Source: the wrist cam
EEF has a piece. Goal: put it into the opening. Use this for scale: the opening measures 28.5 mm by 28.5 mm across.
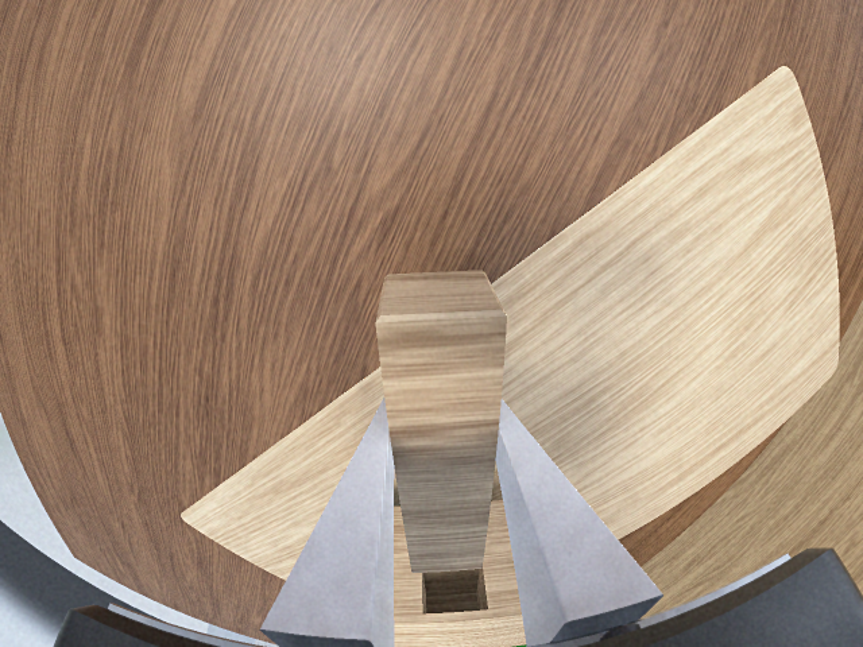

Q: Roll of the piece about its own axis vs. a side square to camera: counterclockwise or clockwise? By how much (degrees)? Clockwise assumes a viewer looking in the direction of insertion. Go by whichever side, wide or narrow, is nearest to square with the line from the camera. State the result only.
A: Counterclockwise, 3 degrees
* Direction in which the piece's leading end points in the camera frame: [0.04, 0.89, 0.45]
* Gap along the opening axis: 38.5 mm

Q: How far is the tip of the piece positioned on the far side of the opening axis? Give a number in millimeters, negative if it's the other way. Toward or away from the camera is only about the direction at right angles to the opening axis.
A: 0.5
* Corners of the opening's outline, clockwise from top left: [421, 560], [481, 556], [488, 609], [422, 613]
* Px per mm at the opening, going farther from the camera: 1.9
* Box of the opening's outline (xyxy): [421, 556, 488, 613]
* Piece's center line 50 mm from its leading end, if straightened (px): [442, 458]
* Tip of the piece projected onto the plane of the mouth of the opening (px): [445, 584]
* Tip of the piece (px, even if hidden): [444, 544]
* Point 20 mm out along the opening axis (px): [453, 566]
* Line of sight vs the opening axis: 24 degrees
